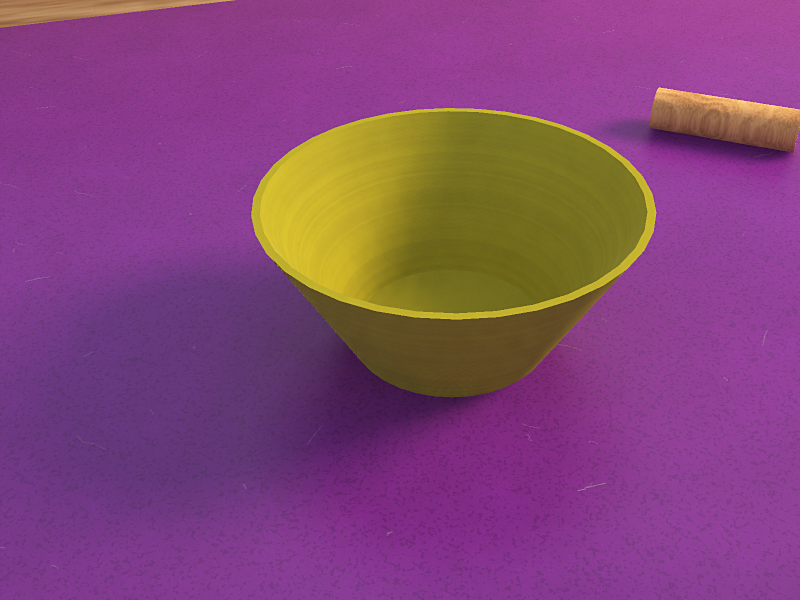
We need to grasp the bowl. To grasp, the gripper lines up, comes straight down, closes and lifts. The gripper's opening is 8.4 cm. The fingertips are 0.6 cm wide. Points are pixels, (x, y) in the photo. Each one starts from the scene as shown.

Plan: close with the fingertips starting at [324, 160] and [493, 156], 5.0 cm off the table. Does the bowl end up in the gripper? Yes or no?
No

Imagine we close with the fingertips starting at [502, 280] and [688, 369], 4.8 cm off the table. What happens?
It swings in the fingers, since they grip too far from its center of mass.
